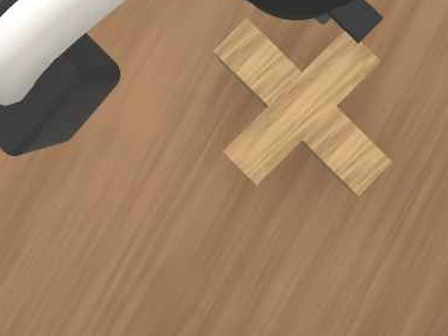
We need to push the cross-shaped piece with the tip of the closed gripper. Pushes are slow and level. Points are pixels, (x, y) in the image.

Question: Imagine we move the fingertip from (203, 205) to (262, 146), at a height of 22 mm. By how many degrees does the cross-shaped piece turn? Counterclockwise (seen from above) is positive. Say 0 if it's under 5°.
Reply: 0
